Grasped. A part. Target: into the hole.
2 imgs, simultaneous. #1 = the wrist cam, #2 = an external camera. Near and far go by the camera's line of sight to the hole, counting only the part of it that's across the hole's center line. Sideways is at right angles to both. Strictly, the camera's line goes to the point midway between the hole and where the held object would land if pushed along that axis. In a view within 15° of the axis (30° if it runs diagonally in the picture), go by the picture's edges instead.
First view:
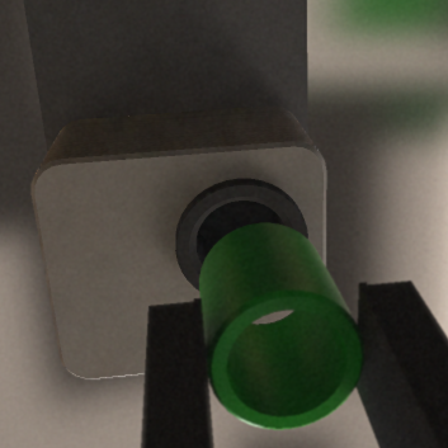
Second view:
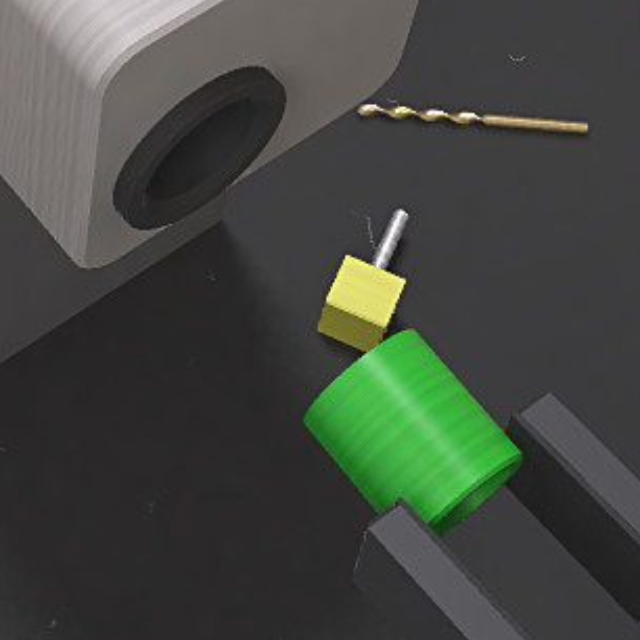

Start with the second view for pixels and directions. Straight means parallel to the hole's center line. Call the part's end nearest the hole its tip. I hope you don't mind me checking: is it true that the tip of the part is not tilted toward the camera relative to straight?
No

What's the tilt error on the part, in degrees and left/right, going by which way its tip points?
2° right

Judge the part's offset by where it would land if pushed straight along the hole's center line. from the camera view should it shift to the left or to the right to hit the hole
to the right

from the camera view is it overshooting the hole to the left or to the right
to the left

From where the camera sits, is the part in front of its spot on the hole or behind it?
behind

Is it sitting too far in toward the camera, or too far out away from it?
Too far out away from it
